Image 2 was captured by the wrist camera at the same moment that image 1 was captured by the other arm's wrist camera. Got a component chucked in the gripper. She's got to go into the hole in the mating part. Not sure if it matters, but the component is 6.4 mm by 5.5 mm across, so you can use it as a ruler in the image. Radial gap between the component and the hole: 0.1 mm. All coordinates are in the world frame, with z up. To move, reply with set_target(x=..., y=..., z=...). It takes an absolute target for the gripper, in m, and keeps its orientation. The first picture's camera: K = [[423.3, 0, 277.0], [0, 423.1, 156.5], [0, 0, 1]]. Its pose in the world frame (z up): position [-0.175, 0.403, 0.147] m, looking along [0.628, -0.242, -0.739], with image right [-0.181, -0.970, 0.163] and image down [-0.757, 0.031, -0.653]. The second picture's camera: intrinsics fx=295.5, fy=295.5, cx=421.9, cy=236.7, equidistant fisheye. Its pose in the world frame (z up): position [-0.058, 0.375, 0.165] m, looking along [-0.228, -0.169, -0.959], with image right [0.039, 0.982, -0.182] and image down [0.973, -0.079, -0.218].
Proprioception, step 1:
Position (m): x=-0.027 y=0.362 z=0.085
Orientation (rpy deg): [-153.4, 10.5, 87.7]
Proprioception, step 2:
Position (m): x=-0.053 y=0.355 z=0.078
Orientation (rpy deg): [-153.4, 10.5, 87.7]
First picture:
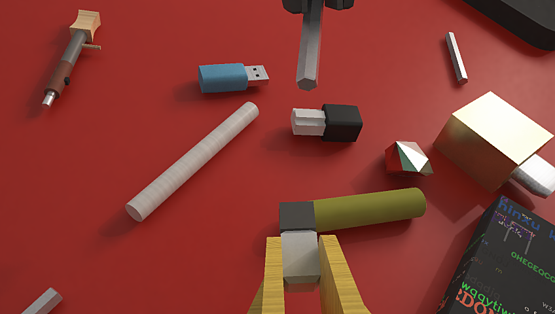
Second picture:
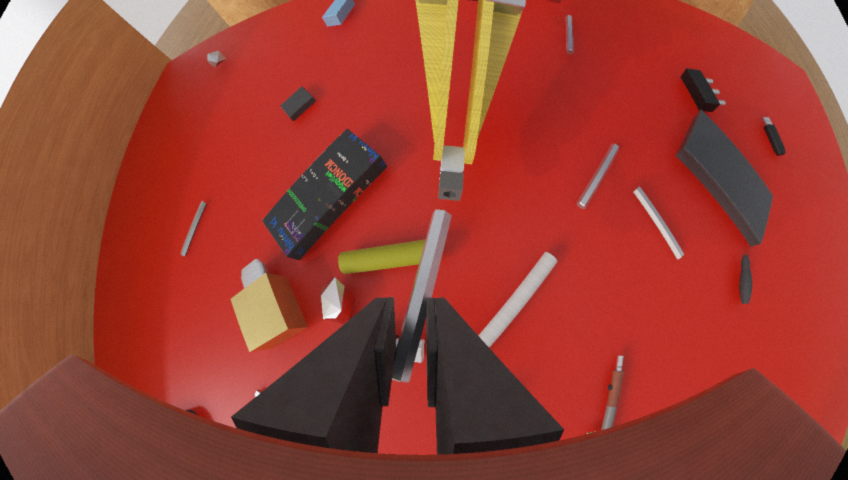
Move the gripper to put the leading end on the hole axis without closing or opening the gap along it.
set_target(x=-0.050, y=0.353, z=0.047)
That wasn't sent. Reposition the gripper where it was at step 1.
set_target(x=-0.027, y=0.362, z=0.085)
